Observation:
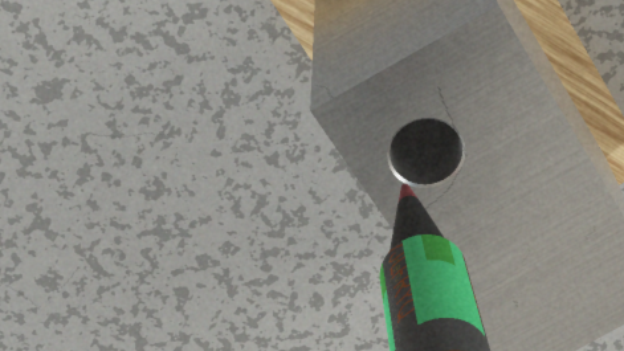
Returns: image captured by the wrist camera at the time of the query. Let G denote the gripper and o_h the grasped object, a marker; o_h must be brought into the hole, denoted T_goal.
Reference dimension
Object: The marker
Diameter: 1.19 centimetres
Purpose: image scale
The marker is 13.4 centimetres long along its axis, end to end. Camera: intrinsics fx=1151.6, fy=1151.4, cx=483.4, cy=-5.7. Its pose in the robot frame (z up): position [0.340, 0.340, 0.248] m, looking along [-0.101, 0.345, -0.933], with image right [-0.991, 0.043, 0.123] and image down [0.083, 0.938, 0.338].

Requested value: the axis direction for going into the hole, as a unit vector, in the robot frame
[0.00, 0.00, -1.00]

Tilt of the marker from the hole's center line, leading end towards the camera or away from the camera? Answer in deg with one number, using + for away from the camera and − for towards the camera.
2

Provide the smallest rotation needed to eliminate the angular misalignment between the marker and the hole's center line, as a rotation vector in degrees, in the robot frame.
[-2, 2, 0]

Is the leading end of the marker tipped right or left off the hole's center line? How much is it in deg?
Left, 2°

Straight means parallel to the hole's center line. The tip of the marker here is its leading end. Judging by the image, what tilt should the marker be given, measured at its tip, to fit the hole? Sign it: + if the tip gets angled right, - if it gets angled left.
2°

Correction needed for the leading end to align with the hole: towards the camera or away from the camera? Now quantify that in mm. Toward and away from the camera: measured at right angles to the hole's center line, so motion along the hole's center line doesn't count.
Away, 8 mm

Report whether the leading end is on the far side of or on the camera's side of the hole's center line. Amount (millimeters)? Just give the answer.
Camera's side, 8 mm

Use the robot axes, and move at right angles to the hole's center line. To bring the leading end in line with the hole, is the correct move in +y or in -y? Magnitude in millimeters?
+y, 8 mm
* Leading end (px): [405, 186]
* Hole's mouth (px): [426, 153]
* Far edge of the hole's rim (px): [430, 185]
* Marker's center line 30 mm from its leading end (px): [427, 290]
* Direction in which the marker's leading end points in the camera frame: [-0.16, -0.30, 0.94]
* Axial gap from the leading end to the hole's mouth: 25 mm
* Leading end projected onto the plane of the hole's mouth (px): [396, 117]
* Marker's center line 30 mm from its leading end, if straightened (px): [418, 298]
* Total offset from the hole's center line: 9 mm
